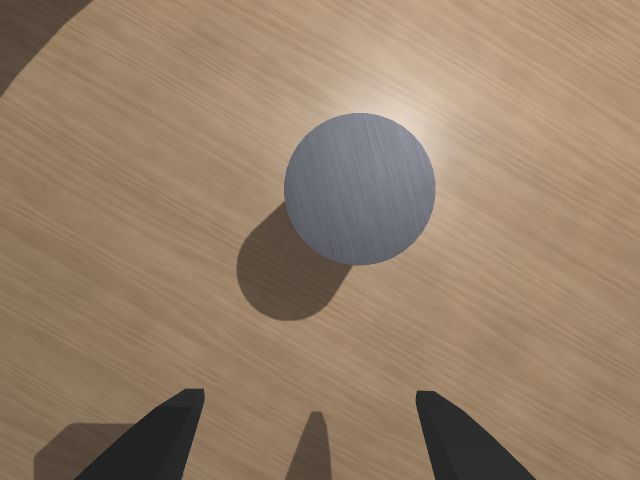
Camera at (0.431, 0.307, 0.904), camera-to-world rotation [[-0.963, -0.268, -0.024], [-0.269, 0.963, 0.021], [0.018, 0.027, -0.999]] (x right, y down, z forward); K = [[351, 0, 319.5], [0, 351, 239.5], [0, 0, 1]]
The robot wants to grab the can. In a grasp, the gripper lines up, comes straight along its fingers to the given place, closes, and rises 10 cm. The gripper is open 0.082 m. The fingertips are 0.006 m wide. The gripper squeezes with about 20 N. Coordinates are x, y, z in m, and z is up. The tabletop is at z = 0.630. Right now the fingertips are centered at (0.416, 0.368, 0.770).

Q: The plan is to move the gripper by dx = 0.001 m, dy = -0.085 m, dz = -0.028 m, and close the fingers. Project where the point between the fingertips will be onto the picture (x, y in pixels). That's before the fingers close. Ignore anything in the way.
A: (357, 189)

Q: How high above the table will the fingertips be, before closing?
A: 0.112 m

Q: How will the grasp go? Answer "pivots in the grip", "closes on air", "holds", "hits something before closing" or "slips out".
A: holds

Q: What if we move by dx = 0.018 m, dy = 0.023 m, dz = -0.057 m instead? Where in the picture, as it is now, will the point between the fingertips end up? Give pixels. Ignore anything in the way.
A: (268, 376)

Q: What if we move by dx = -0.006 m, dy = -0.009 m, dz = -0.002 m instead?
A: (331, 374)

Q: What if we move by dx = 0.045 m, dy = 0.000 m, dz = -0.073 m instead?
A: (238, 317)

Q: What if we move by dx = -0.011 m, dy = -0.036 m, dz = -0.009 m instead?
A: (359, 308)

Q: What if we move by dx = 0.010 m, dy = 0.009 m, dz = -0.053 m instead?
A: (289, 359)

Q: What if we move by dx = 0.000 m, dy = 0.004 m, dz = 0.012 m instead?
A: (307, 420)

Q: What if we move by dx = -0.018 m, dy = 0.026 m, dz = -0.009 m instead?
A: (336, 455)

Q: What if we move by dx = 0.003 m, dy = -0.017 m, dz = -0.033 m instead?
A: (315, 327)
